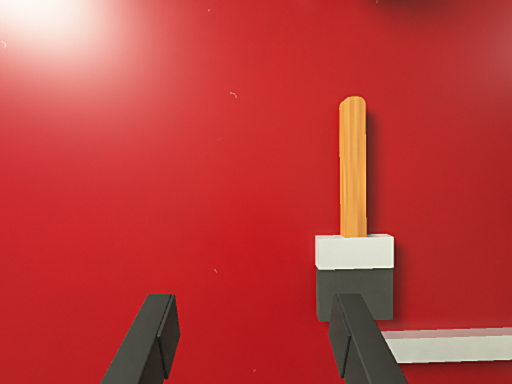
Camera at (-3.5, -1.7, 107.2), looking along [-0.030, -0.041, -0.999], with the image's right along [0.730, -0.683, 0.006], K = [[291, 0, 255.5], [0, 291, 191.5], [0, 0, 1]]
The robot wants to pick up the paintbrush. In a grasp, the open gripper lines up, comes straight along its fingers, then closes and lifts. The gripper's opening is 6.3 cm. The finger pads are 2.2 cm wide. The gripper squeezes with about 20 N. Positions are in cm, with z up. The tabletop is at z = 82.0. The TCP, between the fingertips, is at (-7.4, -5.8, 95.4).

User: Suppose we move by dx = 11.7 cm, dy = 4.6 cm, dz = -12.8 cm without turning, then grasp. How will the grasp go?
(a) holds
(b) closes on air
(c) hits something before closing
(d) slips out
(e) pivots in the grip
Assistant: c

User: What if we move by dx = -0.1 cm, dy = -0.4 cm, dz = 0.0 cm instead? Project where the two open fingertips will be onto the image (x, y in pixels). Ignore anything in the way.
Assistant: (183, 323) and (335, 322)

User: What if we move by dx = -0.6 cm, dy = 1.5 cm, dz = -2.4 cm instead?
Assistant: (161, 278) and (289, 278)

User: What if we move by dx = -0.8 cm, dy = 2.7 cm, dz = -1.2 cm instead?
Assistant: (132, 271) and (271, 271)
